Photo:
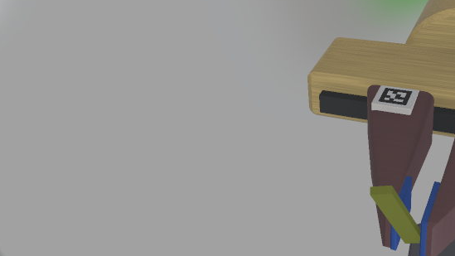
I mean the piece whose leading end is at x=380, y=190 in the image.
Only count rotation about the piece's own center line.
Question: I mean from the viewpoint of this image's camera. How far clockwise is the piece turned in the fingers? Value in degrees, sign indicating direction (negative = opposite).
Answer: -13.0

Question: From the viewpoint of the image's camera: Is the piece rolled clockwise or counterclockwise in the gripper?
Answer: counterclockwise

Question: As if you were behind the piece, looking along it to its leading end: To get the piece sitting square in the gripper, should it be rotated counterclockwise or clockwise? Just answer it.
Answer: counterclockwise

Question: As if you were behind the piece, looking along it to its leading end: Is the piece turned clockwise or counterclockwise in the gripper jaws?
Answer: clockwise
